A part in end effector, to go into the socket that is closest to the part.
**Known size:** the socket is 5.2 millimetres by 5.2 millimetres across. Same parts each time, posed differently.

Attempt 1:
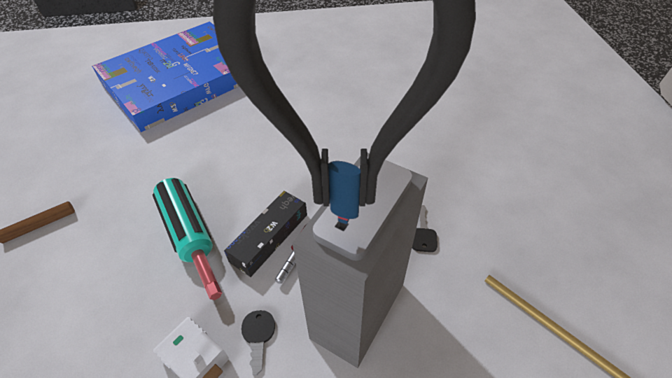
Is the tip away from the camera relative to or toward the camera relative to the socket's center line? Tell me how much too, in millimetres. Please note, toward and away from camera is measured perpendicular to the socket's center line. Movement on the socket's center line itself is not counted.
Toward, 4.4 mm
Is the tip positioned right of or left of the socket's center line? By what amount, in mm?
Right, 1.2 mm

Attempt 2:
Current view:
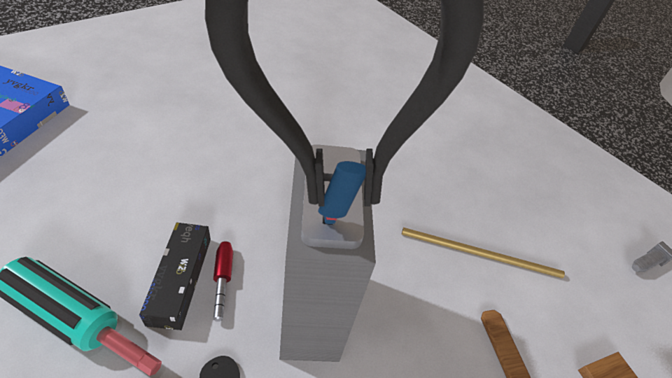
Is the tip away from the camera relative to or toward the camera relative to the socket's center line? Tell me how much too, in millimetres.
Toward, 1.2 mm

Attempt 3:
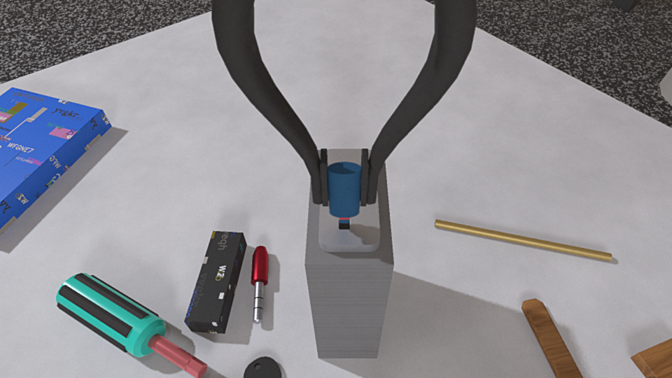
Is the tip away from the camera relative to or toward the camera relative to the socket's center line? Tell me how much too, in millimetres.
0.0 mm
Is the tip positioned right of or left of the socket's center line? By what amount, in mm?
0.0 mm
